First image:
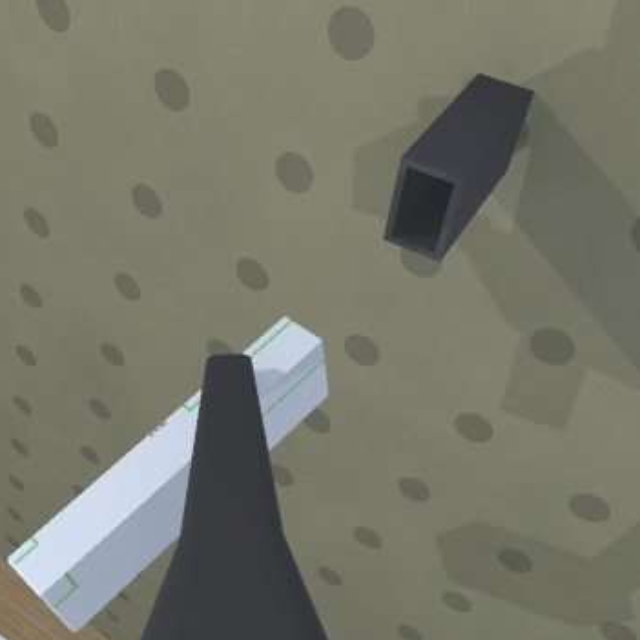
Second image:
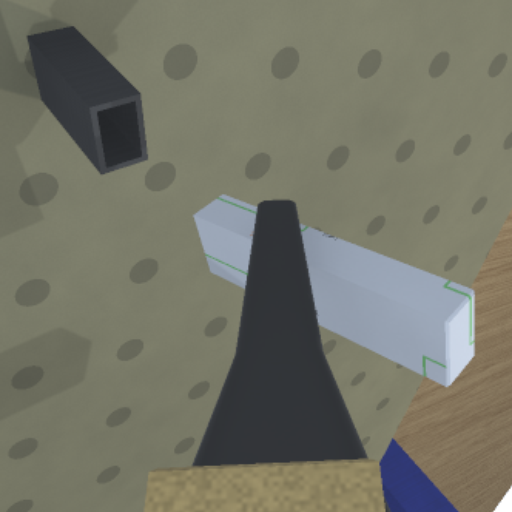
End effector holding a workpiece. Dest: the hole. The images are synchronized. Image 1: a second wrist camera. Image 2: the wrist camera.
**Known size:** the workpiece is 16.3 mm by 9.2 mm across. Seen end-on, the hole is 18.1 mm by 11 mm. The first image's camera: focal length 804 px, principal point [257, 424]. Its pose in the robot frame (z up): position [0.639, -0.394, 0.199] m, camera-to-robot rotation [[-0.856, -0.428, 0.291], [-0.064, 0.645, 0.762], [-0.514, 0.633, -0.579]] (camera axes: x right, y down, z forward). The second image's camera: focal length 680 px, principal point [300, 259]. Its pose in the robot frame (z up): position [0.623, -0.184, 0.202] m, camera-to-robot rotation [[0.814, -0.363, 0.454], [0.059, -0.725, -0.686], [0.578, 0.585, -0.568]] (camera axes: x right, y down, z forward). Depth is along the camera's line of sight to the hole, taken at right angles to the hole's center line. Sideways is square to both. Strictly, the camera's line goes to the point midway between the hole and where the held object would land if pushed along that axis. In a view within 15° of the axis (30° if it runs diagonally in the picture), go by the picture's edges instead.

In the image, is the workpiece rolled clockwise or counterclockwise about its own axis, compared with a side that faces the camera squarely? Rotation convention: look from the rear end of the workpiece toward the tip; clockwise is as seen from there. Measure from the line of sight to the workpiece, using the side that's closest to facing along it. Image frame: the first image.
counterclockwise
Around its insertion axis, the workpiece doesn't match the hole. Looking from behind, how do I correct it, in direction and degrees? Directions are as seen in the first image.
Clockwise by 6°
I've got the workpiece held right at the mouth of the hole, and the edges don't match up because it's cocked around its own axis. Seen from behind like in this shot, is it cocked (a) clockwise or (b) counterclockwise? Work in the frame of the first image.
b
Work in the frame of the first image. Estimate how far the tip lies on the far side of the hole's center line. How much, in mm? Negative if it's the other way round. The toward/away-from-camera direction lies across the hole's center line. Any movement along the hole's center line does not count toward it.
+3
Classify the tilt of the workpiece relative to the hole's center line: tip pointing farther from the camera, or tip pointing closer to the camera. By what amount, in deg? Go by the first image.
17° closer
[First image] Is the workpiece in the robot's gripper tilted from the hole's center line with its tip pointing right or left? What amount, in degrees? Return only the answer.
8° right
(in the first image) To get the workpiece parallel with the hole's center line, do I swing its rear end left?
no
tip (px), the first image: [308, 355]
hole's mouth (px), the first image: [421, 211]
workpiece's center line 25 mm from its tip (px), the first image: [213, 442]
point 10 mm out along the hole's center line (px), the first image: [402, 233]
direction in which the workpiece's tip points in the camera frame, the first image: [0.70, -0.64, 0.32]
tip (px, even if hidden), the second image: [215, 233]
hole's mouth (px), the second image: [120, 135]
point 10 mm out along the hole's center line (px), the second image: [136, 153]
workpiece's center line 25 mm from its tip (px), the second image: [296, 268]
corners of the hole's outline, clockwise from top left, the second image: [96, 111], [135, 100], [142, 156], [106, 168]
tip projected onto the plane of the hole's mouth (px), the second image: [119, 126]
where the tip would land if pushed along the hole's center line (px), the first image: [418, 221]
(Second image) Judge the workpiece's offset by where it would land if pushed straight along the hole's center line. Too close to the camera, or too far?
Too close.
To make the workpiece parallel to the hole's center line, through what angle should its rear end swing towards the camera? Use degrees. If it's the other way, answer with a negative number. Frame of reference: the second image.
-5
